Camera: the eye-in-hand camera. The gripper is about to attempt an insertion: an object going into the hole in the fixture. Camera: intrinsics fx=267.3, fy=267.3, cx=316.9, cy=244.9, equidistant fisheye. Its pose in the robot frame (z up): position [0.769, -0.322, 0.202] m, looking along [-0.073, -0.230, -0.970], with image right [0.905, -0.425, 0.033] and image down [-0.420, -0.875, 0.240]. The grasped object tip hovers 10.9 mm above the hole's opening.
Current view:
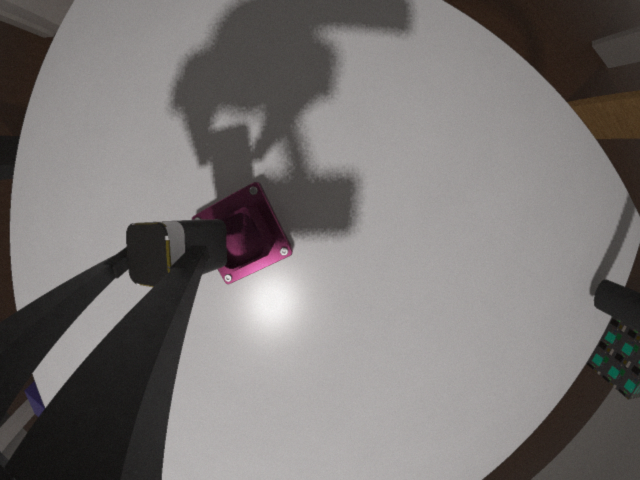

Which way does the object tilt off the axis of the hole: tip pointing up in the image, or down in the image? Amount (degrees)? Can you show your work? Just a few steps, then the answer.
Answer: Tip at (207, 243)
50 mm back along its center line: (150, 254)
If it were straight, that would be at (168, 269)
The difference has a component of 13.8 px up in the image
At about 2.15 px/mm, that's 13.8 / 2.15 = 6.4 mm
Its rear end leans asin(6.4 / 50) = 7° that way, so its tip points down in the image
Answer: down, 7°
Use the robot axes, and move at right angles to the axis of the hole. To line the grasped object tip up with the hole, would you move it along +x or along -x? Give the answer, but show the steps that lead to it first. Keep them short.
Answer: Move right ≈ 15.4 mm, along [0.91, -0.42, 0.00]
Move down in the image ≈ 1.8 mm, along [-0.42, -0.91, 0.00]
x: 15.4 × 0.91 + 1.8 × -0.42 = 13.3 mm
Answer: +x
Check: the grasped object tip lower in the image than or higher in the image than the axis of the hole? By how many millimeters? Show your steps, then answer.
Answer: Tip at (207, 243), hole at (235, 241)
Gap along the axis ≈ 10.9 mm
Pushed straight in, it lands at (212, 239)
Its miss has a component of 2.7 px up in the image
Scale that way ≈ 1.51 px/mm
Offset = 2.7 / 1.51 = 1.8 mm
Answer: higher, 1.8 mm
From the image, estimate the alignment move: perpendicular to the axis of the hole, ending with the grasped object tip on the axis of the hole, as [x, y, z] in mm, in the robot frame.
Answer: [13.2, -8.2, 0.0]
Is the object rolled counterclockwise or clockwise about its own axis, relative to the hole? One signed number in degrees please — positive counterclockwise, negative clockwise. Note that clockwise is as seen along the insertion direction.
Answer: -25
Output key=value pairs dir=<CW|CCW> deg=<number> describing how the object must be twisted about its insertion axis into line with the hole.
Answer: dir=CCW deg=25
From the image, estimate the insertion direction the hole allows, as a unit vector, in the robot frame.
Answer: [0.00, 0.00, -1.00]
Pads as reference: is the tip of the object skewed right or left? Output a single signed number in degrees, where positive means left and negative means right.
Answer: -10
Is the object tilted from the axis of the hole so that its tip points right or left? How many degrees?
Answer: right, 12°
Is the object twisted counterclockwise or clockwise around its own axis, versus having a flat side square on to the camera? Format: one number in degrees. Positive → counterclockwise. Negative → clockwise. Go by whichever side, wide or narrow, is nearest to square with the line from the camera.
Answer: -10
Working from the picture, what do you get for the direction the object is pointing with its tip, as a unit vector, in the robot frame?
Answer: [0.13, -0.20, -0.97]
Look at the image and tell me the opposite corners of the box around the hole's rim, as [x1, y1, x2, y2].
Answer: [204, 209, 267, 272]
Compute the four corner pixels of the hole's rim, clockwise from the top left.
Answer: (204, 230), (244, 209), (267, 252), (227, 272)
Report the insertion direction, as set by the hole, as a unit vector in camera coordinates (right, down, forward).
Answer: [-0.03, -0.24, 0.97]
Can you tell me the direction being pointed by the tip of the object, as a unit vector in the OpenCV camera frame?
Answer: [0.17, -0.11, 0.98]
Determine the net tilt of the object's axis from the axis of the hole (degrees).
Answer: 14°
